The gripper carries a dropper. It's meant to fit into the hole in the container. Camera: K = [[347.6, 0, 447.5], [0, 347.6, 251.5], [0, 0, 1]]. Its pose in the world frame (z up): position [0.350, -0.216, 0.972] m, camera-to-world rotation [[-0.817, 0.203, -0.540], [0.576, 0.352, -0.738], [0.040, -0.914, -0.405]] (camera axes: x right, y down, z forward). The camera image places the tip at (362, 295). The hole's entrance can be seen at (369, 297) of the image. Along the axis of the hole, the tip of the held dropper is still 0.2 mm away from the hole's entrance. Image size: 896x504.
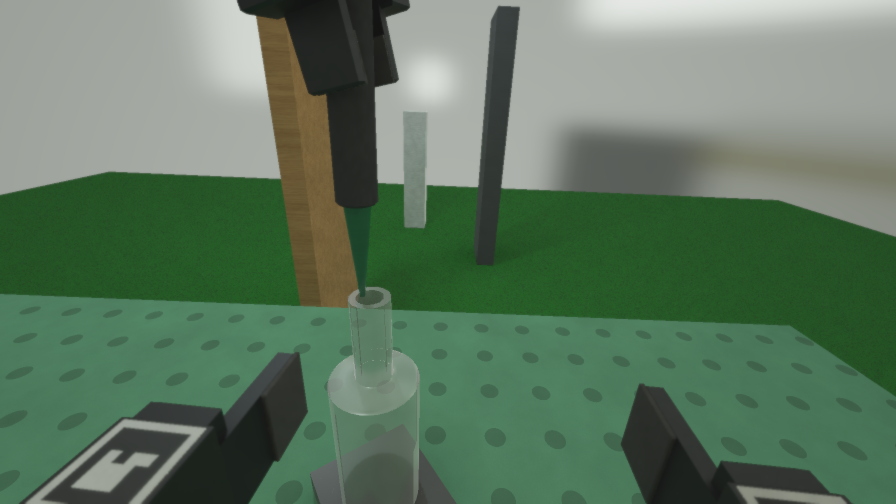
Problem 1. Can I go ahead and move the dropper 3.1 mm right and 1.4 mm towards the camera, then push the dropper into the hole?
Yes. It's already straight, so go ahead.

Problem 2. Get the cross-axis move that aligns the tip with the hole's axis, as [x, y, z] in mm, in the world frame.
[-2.4, 2.5, 0.0]

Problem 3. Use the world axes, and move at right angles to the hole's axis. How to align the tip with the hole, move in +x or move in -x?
-x

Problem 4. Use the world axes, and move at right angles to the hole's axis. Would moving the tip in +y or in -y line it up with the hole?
+y

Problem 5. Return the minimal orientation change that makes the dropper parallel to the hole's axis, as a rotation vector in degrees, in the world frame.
[0, 0, 0]

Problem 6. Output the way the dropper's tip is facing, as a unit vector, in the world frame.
[0.01, 0.00, -1.00]
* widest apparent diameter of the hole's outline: 29 px
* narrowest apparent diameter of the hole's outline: 15 px
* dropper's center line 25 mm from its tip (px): (359, 244)
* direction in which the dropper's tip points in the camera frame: [-0.05, 0.91, 0.40]
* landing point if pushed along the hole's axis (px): (362, 296)
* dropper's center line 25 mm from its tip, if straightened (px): (359, 244)
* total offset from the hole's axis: 3.4 mm
